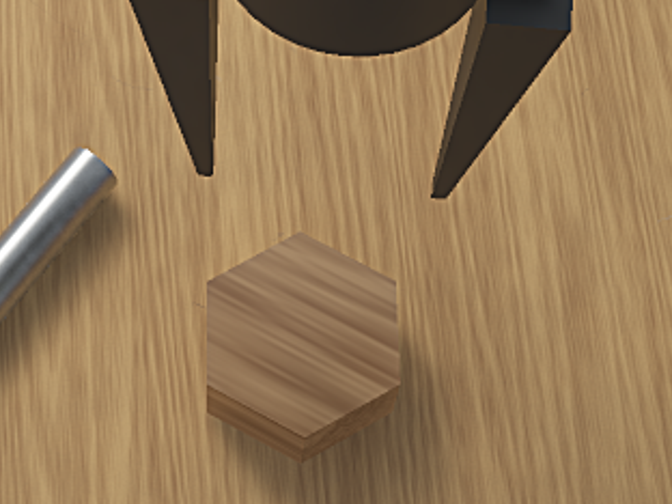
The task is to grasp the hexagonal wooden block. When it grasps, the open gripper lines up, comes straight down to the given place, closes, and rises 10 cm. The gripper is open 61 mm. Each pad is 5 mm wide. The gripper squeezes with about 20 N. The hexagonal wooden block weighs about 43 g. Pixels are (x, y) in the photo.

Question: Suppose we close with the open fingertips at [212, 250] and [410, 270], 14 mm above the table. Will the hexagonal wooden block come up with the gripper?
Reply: No.
